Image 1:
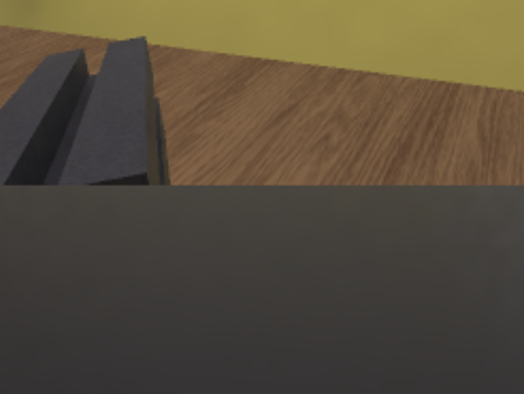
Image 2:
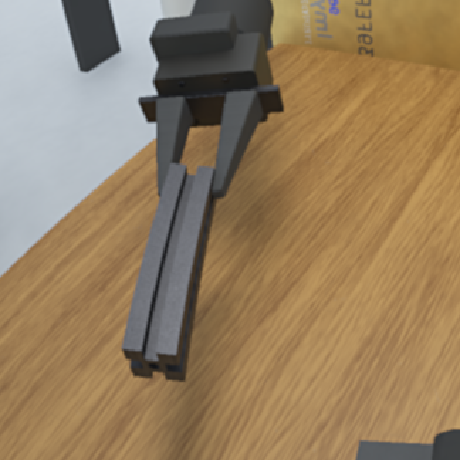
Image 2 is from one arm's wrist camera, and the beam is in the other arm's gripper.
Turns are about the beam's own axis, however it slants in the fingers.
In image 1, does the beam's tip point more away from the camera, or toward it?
away

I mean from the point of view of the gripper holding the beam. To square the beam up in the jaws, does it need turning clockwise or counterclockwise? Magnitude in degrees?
11 deg clockwise

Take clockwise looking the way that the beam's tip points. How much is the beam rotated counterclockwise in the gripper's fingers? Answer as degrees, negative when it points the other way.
11
